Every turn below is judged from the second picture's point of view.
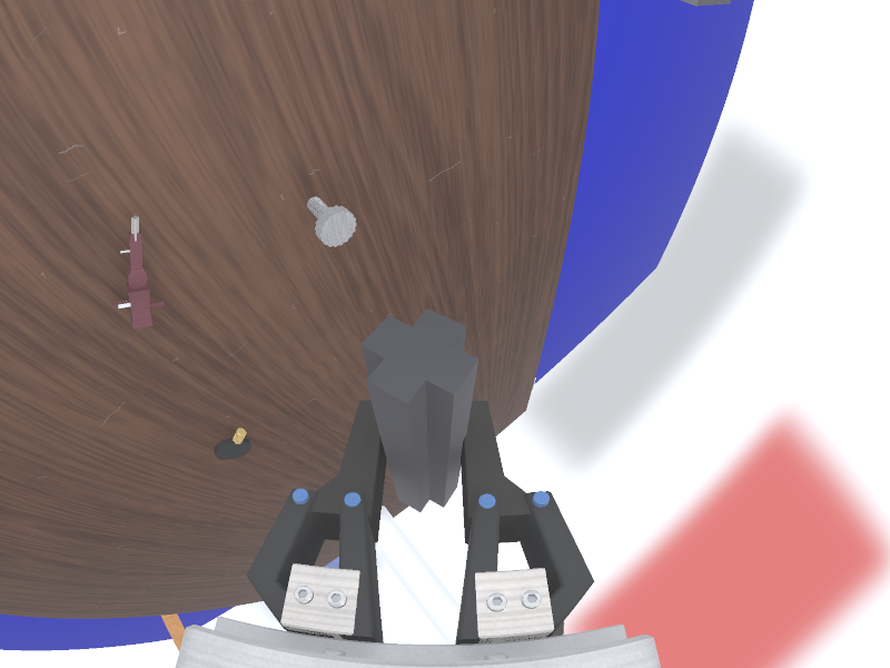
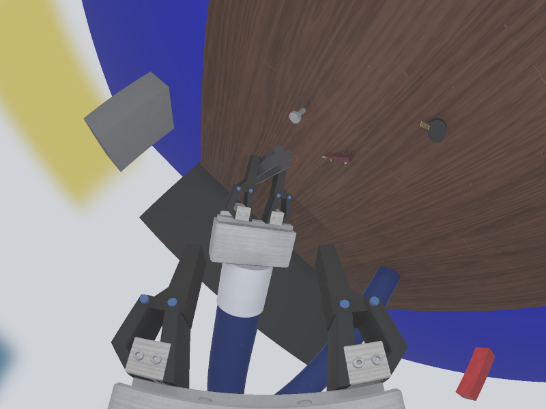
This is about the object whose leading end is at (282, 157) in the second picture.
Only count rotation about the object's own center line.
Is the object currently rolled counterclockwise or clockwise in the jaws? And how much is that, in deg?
counterclockwise, 32°
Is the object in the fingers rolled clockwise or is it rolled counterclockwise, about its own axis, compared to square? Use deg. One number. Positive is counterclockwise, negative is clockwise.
+32
